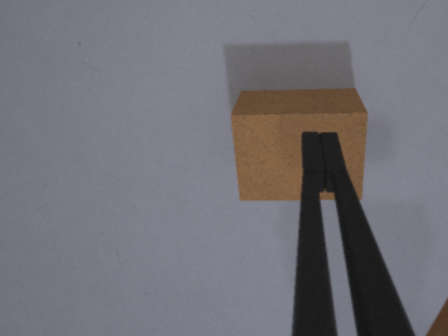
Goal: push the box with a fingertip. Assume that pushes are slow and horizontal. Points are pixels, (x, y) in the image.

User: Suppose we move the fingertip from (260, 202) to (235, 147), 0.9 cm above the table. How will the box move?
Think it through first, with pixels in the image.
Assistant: In the image, it goes mostly up.
The center of mass is at (299, 143). Projected to the push's height, it's at (298, 135).
The push's line passes left of the center of mass.
Pushing up, left of the center of mass, turns it clockwise.
Answer: It slides, and turns clockwise by about 25° (seen from above).
